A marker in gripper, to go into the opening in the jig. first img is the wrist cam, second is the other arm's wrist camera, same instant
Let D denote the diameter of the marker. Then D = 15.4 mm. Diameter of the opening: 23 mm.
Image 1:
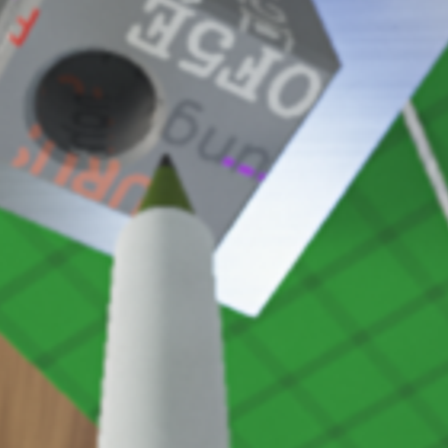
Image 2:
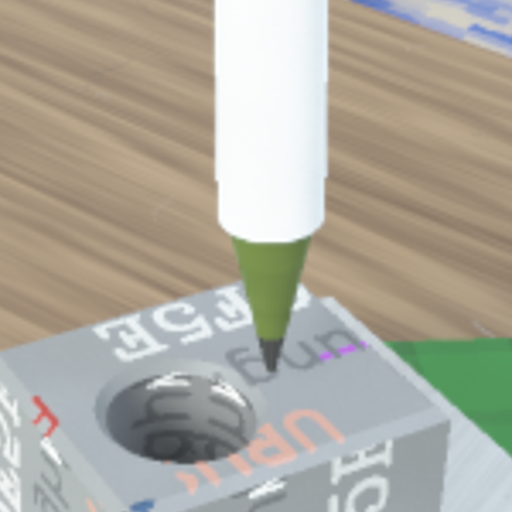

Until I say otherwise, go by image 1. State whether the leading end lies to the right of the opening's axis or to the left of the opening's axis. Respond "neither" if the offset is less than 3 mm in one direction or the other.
Right

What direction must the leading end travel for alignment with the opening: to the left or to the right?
Left

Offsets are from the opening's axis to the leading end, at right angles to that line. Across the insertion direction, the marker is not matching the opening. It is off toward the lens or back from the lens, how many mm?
Back from the lens, 8.0 mm.

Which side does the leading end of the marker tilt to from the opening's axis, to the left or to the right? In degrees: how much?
2.3° right

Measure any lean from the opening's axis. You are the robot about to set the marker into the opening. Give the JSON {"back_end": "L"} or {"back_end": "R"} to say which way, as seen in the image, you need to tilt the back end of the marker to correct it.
{"back_end": "R"}

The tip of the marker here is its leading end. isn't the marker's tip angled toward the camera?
no

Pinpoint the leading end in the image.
[166, 156]

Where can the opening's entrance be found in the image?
[95, 110]

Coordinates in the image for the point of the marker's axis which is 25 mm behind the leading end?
[165, 239]

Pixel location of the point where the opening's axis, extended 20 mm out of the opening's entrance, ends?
[91, 171]

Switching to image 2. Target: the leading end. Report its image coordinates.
[271, 368]

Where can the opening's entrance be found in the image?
[181, 409]

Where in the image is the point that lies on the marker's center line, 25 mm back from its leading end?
[271, 230]

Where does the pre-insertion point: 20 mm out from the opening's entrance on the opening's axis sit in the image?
[185, 299]

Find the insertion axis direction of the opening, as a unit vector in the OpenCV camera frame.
[-0.01, 0.84, 0.54]

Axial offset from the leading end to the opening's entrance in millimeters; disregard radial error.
3.2 mm

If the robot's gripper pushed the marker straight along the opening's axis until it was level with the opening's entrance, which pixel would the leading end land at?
[270, 385]

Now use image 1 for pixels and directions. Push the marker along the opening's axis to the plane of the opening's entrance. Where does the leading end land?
[165, 147]
